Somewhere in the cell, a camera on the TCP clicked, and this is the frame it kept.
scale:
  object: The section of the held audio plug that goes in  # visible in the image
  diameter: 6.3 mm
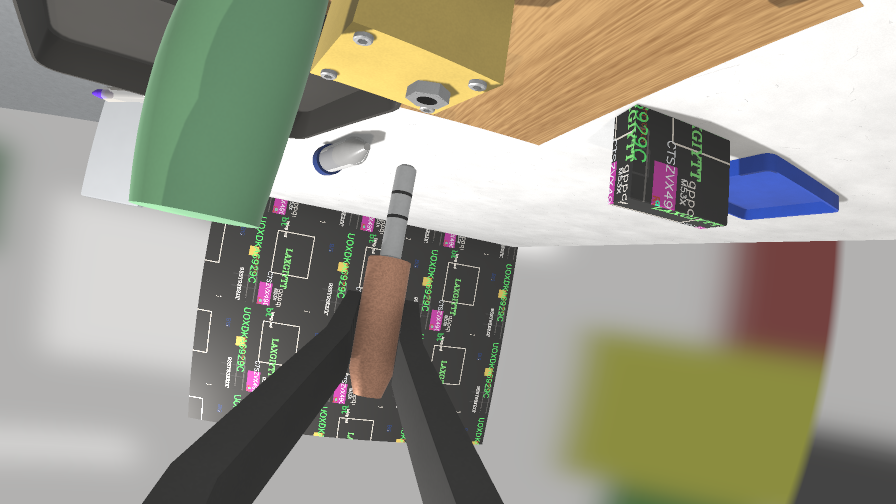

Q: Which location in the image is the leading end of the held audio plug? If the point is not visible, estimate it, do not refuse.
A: [407, 166]
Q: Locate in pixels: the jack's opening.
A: [426, 100]
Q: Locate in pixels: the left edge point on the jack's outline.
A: [416, 98]
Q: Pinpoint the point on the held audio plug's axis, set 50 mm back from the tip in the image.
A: [378, 327]
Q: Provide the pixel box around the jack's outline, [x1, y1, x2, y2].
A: [416, 96, 437, 105]
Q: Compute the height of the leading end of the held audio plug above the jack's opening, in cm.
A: 2.37 cm
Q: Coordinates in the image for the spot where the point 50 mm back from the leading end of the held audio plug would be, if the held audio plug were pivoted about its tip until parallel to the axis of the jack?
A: [378, 326]
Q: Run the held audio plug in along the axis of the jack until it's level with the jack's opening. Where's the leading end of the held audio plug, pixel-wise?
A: [420, 97]
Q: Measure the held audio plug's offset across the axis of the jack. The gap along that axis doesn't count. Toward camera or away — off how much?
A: 1.5 mm toward the camera.
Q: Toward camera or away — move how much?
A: 1.5 mm away from the camera.
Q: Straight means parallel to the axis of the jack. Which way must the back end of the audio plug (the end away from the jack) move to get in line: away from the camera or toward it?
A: Away from the camera
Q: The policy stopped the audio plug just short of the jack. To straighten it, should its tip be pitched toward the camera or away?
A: Its tip should be pitched toward the camera.
